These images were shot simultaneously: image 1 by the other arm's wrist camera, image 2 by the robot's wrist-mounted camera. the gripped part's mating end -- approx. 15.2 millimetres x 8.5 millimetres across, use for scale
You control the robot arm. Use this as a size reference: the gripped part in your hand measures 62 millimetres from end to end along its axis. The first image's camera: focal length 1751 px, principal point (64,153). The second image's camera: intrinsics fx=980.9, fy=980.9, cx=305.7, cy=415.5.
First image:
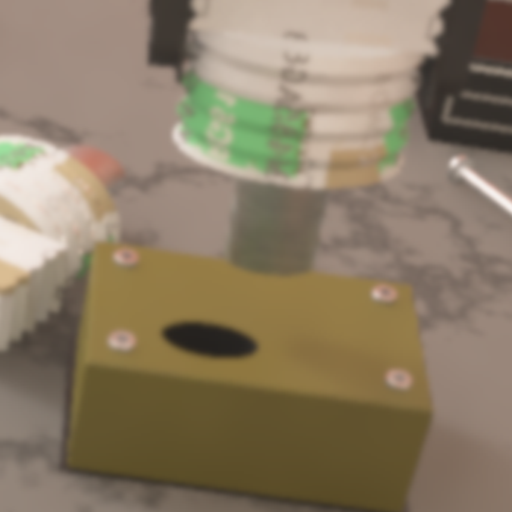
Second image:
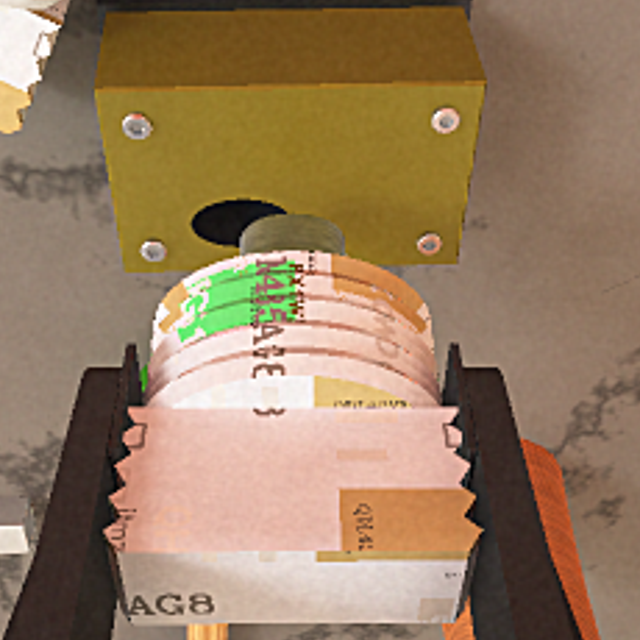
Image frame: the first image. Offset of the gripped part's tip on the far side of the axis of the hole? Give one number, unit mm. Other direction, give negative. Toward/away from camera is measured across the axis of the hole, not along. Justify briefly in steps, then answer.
The first image: tip at (268,262), hole at (209,339)
The second image: tip at (292,236), hole at (241,223)
Let g be the gap along the axis, d the offset away from the first image's camera, and s the offset to the right in the first image
s ≈ 6.5 mm
In the first image it looks 14.5 mm out along the axis: 0.8 g + 0.61 d - 0.01 s = 14.5
In the second image it looks 1.9 mm out along the axis: 0.62 g - 0.78 d + 0.11 s = 1.9
Solving: g = 12.1 mm, d = 8.1 mm
Answer: 8.1

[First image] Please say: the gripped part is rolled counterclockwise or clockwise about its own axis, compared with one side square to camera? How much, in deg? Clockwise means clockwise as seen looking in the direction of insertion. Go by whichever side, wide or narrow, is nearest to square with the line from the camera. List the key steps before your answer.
Across its tip, its midline runs from (225,257) to (312,266)
Square to the camera, that would run from (225,254) to (312,269)
So it's rolled about 8° counterclockwise
Answer: counterclockwise, 8 degrees

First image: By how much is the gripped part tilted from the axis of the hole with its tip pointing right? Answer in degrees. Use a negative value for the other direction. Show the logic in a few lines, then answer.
Tip at (268,262)
30 mm back along its center line: (296,98)
If it were straight, that would be at (306,105)
The difference has a component of 10.9 px left
At about 6.53 px/mm, that's 10.9 / 6.53 = 1.7 mm
Its back end leans asin(1.7 / 30) = 3° that way, so its tip points right
Answer: 3

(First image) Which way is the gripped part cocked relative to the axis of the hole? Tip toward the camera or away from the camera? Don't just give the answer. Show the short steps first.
If it were straight, the gripped part would be seen about 56° from end-on
It's seen about 59° from end-on
Its back end leans 59 - 56 = 3° away from the camera, so its tip points toward the camera
Answer: toward
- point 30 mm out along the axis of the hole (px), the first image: (243,188)
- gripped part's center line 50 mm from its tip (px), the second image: (293,497)
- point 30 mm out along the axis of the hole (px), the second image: (244,357)
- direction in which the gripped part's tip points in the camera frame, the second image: [-0.01, -0.71, 0.71]
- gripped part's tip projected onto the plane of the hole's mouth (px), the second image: (289,186)
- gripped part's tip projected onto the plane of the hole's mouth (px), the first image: (254,320)

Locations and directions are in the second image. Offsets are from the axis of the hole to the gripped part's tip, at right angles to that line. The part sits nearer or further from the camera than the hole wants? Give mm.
Nearer, 6.8 mm.

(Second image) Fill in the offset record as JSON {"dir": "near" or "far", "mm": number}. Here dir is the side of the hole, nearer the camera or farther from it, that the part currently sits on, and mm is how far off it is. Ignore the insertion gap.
{"dir": "near", "mm": 6.8}
